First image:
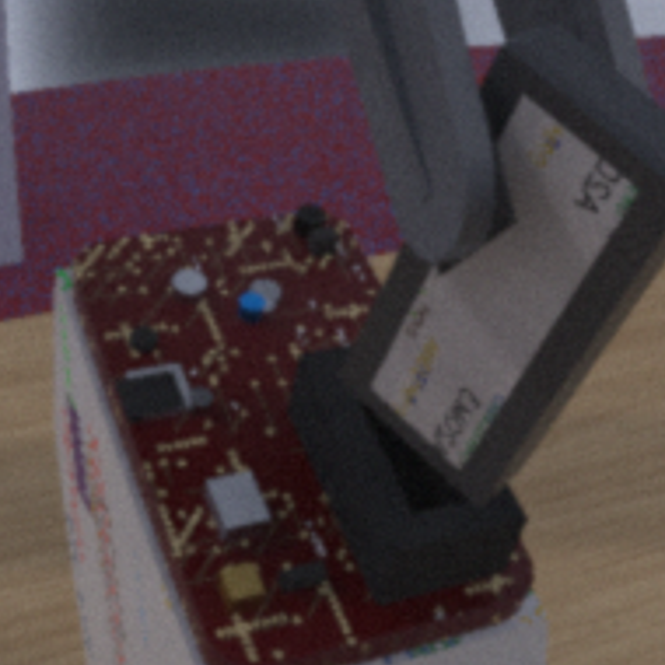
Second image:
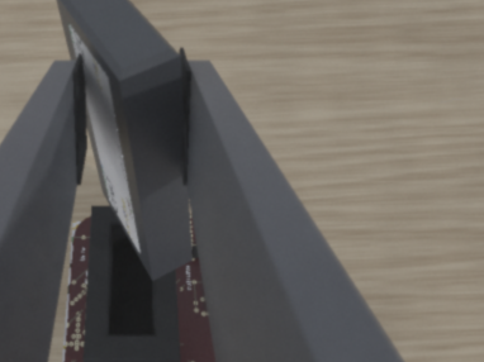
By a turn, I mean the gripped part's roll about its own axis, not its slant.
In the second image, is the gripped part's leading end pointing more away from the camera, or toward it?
Away

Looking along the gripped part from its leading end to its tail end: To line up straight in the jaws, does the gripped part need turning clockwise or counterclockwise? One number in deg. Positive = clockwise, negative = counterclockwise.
-26

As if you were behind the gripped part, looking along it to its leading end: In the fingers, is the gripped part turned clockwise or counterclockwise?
Counterclockwise

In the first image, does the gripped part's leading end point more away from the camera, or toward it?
Away

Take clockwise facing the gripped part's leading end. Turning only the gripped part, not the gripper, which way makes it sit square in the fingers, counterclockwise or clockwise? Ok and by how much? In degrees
Counterclockwise, 26°
